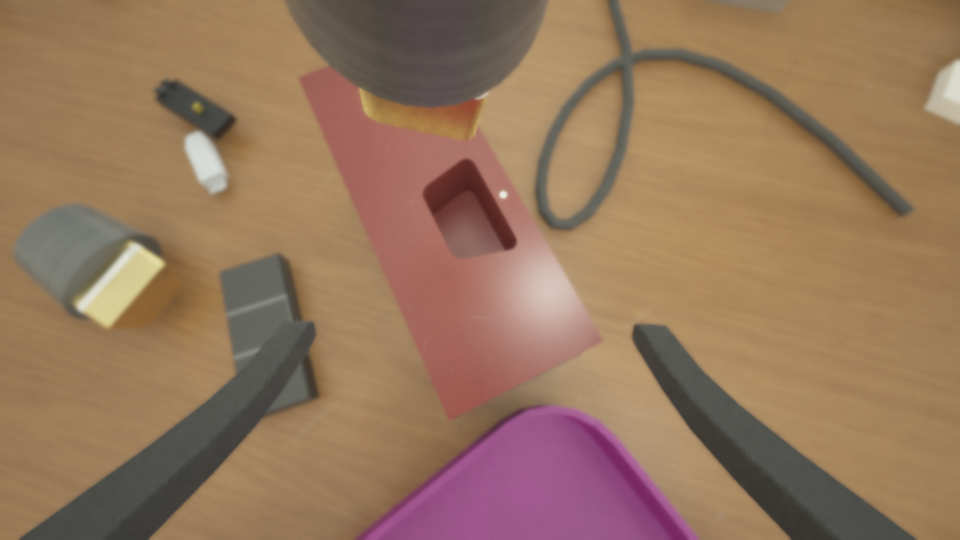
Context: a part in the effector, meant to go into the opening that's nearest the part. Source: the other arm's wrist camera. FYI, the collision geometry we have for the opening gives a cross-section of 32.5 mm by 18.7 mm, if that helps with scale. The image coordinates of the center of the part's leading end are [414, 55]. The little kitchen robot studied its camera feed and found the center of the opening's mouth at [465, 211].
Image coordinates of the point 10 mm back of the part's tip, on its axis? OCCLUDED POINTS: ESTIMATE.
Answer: [415, 7]

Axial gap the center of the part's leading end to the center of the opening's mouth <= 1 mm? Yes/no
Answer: No

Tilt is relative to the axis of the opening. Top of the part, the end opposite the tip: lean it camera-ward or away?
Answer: Away

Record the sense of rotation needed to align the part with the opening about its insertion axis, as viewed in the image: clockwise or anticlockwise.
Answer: anticlockwise

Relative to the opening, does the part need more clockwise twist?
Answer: No.

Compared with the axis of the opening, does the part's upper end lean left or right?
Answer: Right

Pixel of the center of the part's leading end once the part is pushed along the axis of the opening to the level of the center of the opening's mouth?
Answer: [440, 208]
